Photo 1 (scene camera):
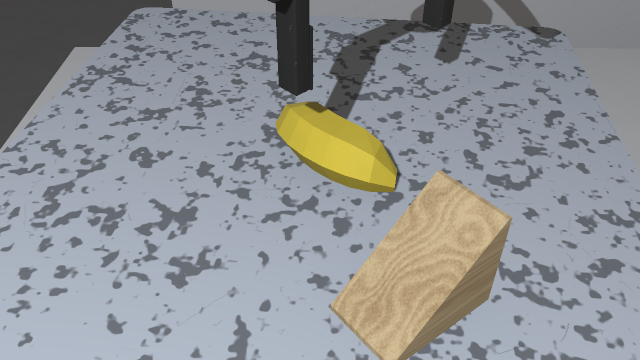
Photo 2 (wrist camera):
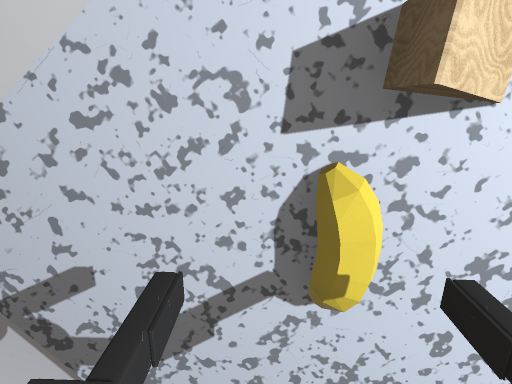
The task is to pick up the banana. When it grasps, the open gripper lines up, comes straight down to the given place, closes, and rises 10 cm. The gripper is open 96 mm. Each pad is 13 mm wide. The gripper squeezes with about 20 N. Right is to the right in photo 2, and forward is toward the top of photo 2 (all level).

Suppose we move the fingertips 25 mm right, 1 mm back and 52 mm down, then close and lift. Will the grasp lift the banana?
Yes.

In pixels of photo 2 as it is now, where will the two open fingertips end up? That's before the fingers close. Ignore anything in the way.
(255, 232) and (435, 235)

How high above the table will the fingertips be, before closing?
9 mm
